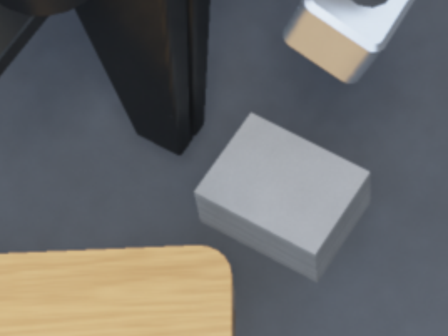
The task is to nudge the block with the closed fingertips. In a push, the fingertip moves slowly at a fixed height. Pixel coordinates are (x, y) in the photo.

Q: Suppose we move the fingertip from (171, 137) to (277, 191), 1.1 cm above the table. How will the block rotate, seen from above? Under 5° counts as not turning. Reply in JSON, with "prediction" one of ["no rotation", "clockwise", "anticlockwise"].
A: {"prediction": "no rotation"}
